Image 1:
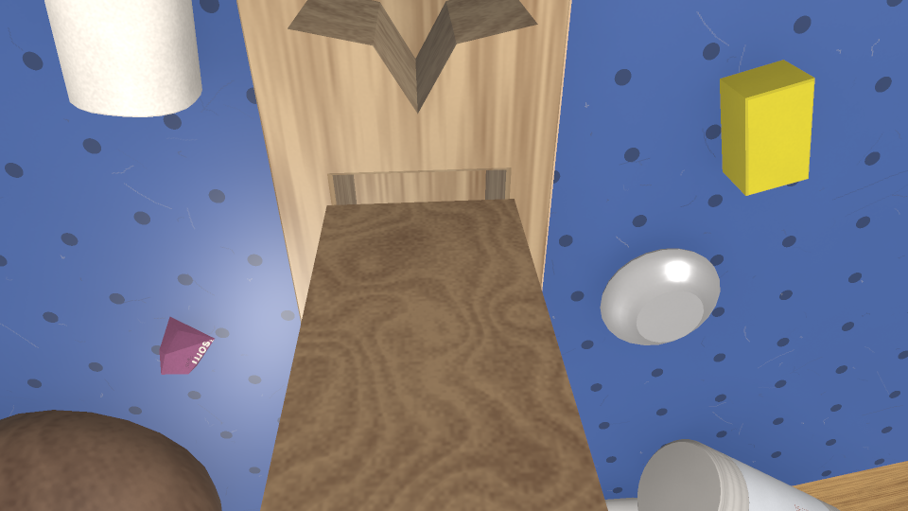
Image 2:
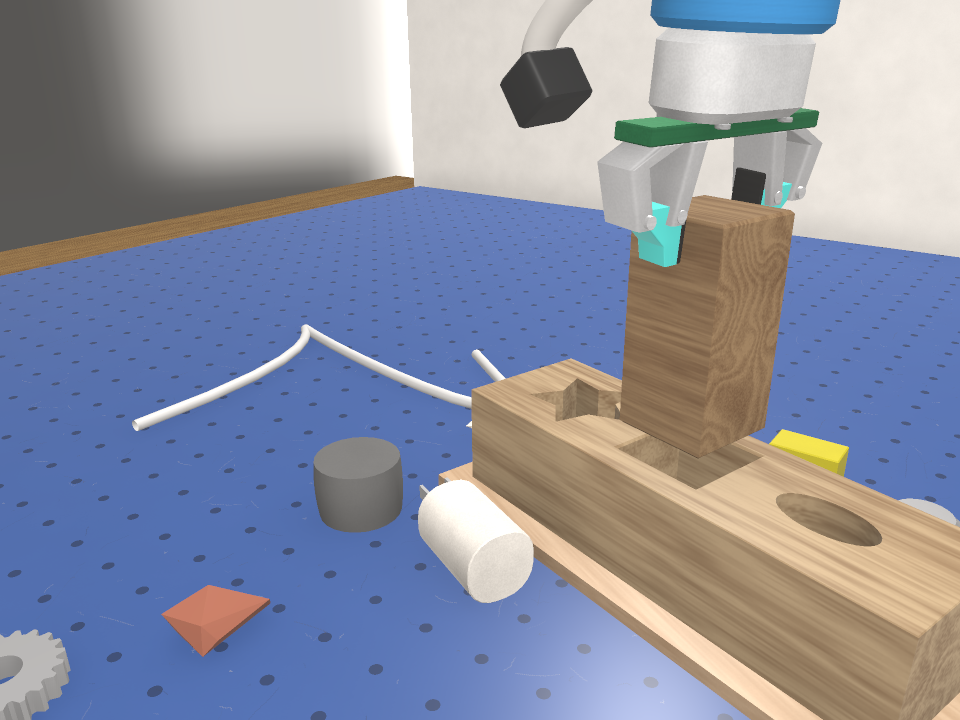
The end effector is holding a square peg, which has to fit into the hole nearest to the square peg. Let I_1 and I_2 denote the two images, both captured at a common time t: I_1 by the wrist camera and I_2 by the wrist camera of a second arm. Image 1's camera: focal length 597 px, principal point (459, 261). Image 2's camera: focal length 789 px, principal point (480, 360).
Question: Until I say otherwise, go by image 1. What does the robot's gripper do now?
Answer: It's lined up and straight, so slide it straight in.

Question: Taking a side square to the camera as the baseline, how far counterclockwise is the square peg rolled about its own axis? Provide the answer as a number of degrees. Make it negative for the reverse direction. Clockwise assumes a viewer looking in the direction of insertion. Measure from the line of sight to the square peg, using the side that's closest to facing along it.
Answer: 0
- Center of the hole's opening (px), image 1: (423, 247)
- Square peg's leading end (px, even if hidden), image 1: (424, 274)
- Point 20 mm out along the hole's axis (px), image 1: (425, 296)
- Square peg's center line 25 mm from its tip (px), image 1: (427, 347)
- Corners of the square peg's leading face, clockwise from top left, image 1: (333, 207), (507, 201), (500, 330), (351, 337)
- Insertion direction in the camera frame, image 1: [-0.07, -0.57, 0.82]
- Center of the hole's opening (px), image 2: (688, 451)
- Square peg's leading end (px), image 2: (691, 426)
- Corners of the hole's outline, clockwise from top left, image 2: (617, 446), (682, 419), (761, 455), (695, 487)
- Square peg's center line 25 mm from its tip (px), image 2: (696, 368)
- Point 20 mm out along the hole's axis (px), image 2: (692, 406)
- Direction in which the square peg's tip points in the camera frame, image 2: [0.01, 0.93, 0.38]
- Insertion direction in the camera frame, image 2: [0.01, 0.93, 0.38]
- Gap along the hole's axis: 11.4 mm
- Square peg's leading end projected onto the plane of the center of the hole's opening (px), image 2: (688, 451)
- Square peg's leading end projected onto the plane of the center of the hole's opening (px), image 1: (423, 247)

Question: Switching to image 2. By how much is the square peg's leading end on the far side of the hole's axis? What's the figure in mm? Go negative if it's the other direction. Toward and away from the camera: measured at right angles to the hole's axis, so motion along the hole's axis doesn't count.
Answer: 0.0
